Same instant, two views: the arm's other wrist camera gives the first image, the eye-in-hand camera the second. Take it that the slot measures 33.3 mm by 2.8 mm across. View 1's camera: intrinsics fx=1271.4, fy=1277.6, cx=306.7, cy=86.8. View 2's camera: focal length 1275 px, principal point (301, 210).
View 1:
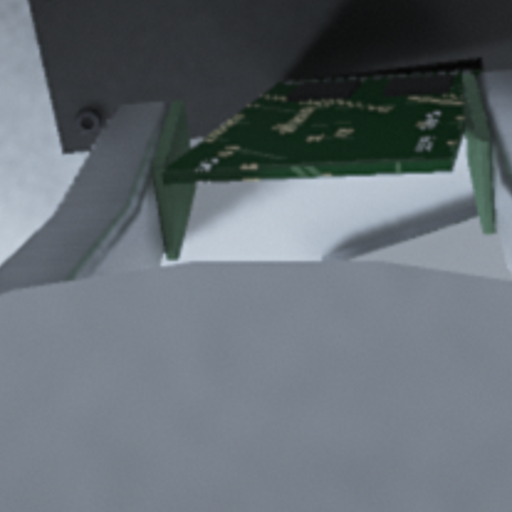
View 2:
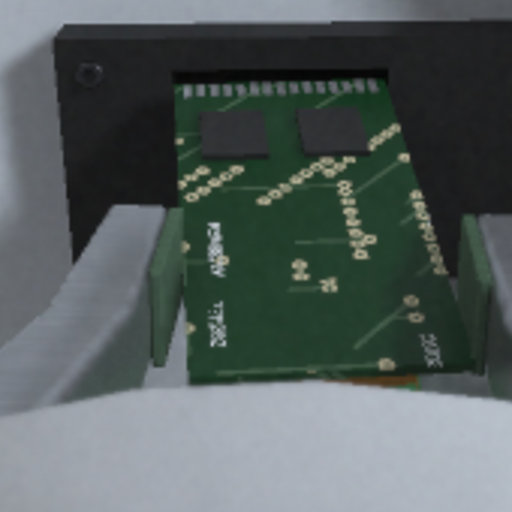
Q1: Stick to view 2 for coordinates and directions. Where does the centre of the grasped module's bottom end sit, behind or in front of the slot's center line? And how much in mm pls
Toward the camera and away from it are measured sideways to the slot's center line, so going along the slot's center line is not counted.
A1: 0.5 mm behind

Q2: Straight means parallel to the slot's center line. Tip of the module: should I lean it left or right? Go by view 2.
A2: Right.

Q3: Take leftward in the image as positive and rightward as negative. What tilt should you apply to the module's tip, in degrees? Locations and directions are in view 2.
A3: -9°

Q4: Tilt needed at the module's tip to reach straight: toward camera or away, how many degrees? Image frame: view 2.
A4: Away, 12°

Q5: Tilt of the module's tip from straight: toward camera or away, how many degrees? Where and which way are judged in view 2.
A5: Toward, 12°
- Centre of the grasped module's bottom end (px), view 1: (379, 80)
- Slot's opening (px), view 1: (379, 78)
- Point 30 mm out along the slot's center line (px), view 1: (385, 154)
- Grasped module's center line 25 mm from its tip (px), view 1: (356, 107)
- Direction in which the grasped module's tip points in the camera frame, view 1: [0.18, -0.16, 0.97]
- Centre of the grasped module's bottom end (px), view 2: (279, 86)
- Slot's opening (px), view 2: (279, 78)
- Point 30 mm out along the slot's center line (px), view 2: (270, 142)
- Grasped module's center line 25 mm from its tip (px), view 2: (296, 175)
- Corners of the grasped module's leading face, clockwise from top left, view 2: (173, 84), (383, 78), (383, 87), (174, 93)
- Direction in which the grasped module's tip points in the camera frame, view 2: [-0.11, -0.57, 0.81]
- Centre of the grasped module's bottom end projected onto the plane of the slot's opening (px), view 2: (280, 81)
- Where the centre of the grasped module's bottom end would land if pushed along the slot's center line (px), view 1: (378, 75)

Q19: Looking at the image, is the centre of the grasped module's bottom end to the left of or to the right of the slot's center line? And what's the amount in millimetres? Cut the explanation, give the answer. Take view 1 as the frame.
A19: 0.1 mm left
